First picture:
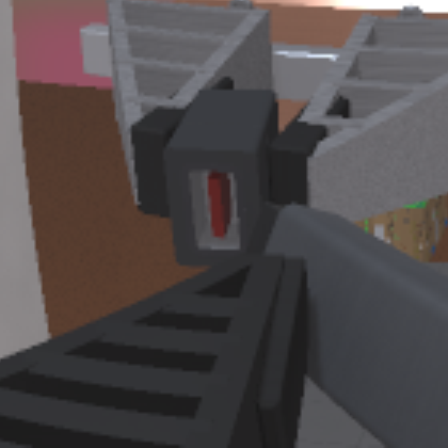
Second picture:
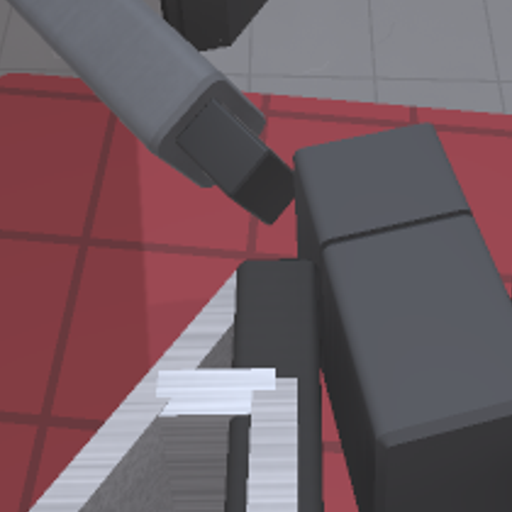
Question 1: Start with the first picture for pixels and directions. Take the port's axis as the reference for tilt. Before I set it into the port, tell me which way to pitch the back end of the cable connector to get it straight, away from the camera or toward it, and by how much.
Away from the camera by 18°
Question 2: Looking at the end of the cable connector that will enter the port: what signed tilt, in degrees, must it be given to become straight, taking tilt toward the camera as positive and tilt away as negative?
18°
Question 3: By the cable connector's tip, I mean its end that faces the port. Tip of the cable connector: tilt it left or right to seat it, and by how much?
Right by 26°
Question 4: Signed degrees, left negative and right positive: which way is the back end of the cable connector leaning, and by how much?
+26°
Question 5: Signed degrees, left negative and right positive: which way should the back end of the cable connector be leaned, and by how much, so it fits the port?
-26°
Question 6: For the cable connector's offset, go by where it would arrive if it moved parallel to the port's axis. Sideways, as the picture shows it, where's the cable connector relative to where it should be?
Too far right
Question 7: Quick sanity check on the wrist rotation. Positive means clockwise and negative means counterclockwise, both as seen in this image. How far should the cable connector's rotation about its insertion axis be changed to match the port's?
-26°
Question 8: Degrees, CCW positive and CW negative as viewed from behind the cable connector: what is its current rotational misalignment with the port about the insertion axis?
-26°
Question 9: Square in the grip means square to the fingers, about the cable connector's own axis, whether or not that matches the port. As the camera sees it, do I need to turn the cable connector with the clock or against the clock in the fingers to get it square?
against
